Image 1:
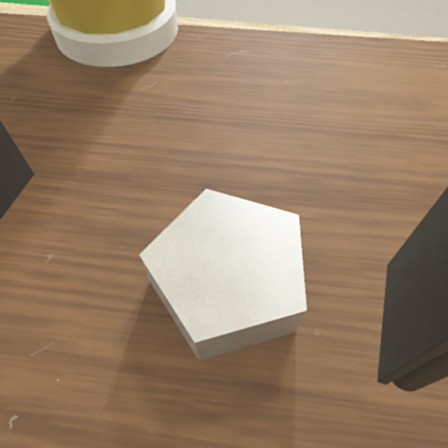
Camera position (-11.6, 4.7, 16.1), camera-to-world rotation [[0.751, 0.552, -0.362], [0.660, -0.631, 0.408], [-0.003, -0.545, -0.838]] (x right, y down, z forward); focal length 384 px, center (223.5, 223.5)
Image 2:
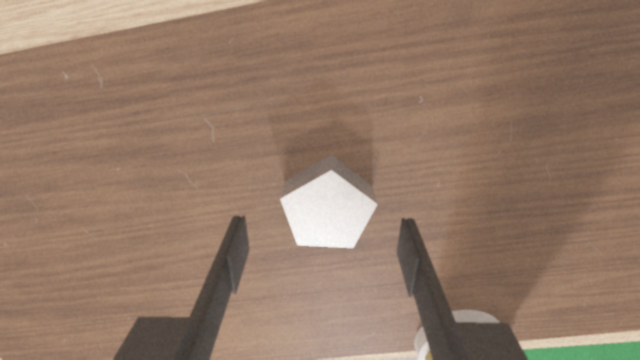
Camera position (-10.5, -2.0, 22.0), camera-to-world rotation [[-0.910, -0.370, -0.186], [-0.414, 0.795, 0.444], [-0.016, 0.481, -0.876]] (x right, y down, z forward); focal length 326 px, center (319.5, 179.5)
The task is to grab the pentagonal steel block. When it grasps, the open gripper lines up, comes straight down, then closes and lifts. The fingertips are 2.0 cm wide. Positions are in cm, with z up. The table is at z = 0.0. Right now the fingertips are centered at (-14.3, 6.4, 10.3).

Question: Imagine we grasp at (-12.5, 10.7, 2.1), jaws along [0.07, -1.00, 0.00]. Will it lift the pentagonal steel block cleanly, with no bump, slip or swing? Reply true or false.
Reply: false
